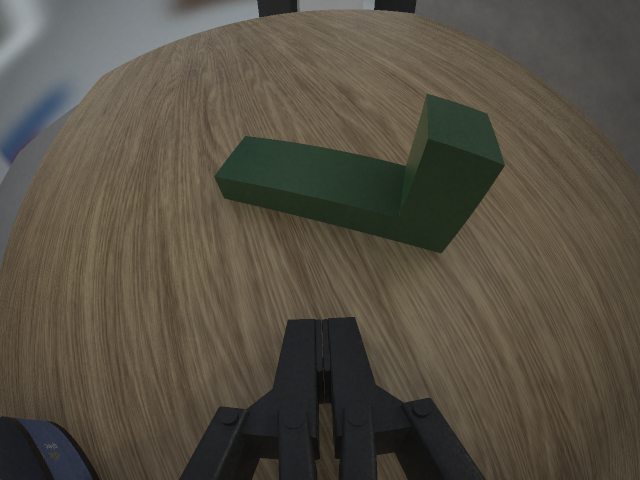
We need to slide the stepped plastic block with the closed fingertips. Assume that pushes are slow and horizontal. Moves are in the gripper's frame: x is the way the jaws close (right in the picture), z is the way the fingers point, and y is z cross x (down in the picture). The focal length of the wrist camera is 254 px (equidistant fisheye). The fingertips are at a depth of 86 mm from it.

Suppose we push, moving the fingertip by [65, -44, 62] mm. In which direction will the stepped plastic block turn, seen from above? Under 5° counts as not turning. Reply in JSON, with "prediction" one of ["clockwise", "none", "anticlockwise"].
{"prediction": "anticlockwise"}

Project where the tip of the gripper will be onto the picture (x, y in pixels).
[435, 178]

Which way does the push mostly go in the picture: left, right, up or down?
up

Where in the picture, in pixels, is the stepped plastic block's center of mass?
[370, 178]
